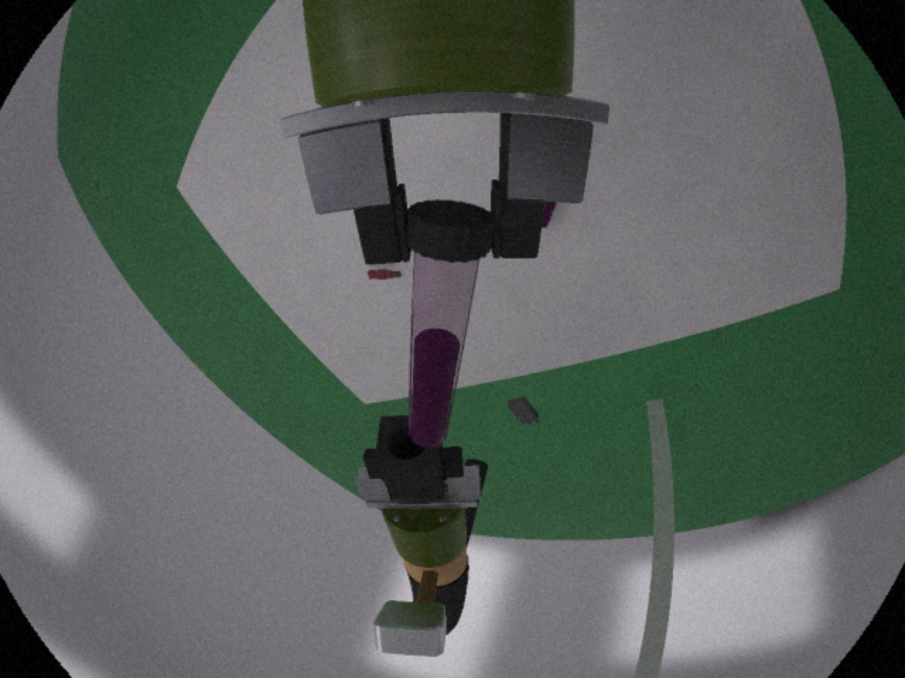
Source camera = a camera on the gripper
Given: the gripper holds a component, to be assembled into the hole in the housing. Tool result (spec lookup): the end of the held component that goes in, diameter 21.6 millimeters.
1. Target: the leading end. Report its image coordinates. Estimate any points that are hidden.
(428, 431)

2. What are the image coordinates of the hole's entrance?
(406, 441)

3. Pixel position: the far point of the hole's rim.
(402, 426)

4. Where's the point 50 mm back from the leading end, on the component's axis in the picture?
(434, 370)

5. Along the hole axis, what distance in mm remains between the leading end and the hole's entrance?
20.7 mm

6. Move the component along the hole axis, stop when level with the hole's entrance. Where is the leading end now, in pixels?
(432, 448)

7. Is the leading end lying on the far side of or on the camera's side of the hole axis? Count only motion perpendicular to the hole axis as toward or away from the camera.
Camera's side

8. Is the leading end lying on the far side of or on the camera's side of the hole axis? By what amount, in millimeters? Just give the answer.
Camera's side, 11.0 mm

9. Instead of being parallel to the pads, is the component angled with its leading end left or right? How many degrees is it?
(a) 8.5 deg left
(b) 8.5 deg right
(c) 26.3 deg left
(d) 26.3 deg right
a

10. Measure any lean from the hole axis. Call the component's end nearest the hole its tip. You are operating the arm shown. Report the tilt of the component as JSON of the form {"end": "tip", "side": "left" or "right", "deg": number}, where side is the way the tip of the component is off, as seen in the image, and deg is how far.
{"end": "tip", "side": "left", "deg": 10.4}

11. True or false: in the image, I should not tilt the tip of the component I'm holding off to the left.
True
